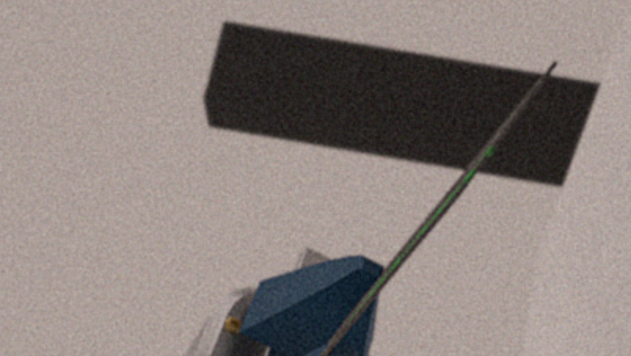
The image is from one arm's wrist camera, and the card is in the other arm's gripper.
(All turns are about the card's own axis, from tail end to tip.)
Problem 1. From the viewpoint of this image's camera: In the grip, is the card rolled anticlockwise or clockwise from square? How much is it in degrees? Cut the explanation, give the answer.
Clockwise, 15°
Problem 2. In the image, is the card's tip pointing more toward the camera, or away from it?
Toward
